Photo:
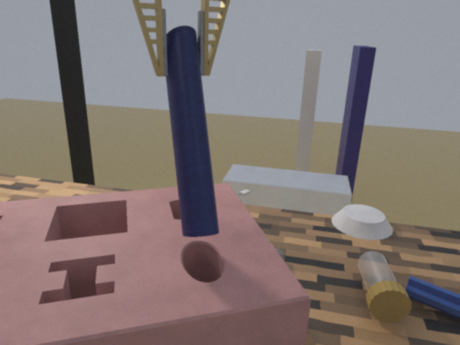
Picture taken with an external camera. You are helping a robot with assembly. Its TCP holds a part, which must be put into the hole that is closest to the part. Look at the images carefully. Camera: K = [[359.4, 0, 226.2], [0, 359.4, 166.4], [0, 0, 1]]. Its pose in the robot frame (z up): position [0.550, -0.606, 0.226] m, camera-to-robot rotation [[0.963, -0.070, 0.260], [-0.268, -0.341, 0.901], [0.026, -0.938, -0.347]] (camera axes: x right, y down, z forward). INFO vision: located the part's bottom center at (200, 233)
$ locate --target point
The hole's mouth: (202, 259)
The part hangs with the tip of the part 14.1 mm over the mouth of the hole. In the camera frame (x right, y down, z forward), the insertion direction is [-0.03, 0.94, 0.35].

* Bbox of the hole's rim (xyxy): [182, 241, 223, 281]
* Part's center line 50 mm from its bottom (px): (190, 147)
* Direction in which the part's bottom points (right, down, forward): [0.12, 0.99, -0.08]
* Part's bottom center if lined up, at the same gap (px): (202, 238)
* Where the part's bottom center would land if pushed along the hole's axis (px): (200, 254)
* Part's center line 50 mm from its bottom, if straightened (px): (200, 149)

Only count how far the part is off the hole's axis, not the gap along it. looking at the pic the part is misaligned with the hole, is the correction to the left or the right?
to the right

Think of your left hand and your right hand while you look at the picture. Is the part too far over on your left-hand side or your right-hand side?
It's too far over on the left-hand side.

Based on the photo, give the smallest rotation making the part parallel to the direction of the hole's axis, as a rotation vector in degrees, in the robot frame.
[26, 1, 0]

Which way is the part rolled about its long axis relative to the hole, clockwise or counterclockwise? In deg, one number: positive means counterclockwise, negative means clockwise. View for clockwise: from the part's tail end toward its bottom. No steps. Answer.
5

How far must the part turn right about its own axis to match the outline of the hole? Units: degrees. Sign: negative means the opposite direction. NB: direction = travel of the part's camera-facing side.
-5

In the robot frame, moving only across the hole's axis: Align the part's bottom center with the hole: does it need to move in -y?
Yes

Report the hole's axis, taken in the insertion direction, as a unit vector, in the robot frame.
[0.00, 0.00, -1.00]

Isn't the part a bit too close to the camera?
No

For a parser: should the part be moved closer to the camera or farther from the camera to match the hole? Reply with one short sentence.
It should be moved closer to the camera.

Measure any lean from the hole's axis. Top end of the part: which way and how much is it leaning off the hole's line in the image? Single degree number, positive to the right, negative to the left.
-6°

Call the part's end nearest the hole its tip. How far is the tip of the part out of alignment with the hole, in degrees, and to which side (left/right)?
6 degrees, right

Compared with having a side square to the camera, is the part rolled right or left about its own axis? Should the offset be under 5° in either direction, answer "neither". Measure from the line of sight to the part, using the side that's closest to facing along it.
Right

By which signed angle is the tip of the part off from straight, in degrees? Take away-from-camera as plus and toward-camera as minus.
-25°

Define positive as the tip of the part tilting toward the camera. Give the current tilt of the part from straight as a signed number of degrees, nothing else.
25
